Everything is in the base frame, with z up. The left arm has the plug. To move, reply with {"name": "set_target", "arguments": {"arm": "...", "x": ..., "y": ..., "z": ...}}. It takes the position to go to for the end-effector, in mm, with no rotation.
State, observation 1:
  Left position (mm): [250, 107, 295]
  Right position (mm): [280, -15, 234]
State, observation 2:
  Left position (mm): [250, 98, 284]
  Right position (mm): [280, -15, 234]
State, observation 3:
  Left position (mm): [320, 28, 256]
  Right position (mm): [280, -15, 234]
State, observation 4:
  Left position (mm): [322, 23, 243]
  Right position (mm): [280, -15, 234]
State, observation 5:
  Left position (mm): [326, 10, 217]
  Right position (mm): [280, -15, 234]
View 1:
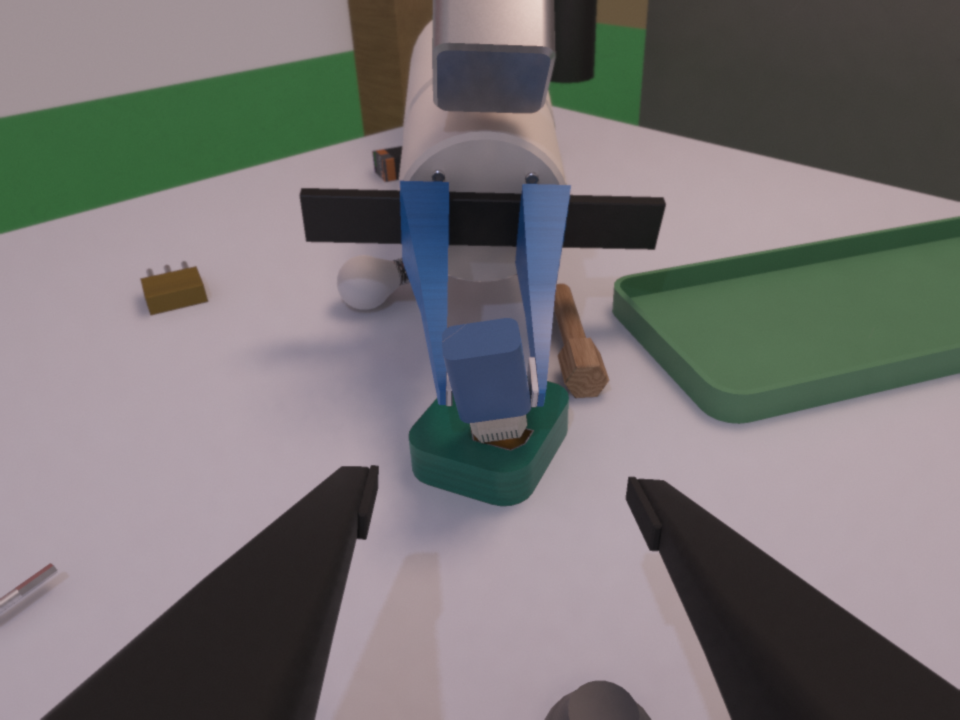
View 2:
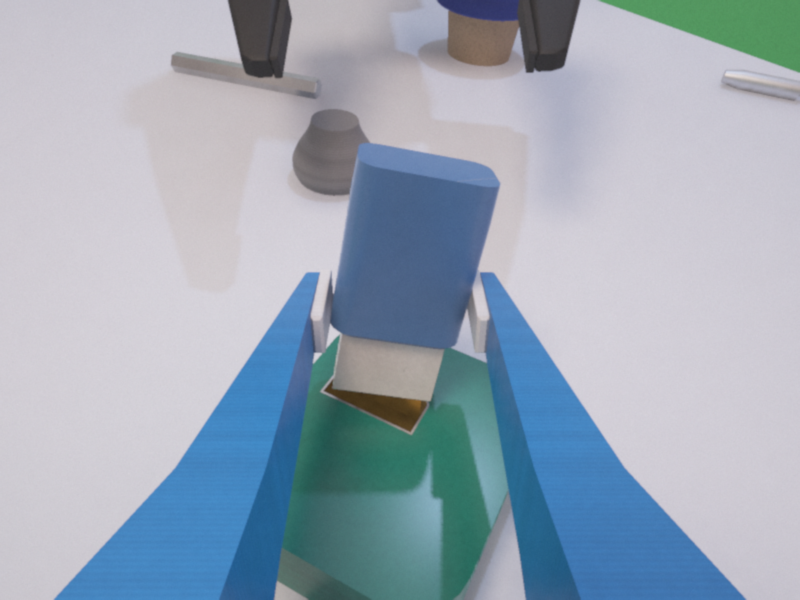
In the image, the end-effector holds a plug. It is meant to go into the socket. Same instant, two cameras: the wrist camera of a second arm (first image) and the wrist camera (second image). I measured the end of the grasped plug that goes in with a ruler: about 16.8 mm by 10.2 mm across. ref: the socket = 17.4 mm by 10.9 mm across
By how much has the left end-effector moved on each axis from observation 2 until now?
[76, -88, -67]
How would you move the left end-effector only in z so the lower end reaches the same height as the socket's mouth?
{"name": "set_target", "arguments": {"arm": "left", "x": 326, "y": 10, "z": 214}}
